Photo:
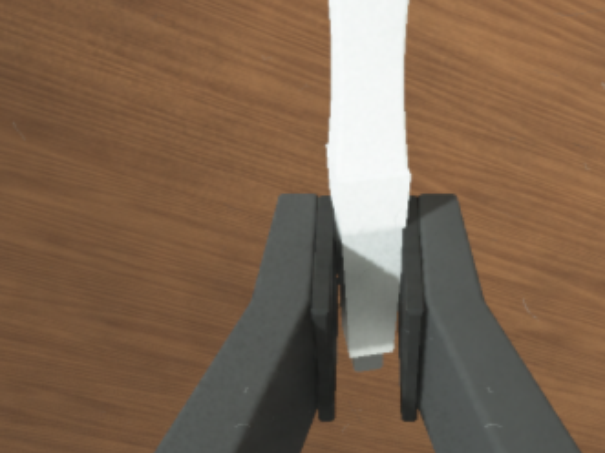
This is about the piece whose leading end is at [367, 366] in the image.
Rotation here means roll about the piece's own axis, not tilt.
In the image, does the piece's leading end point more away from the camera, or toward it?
away
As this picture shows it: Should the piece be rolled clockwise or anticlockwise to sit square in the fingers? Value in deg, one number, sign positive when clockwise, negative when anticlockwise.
11
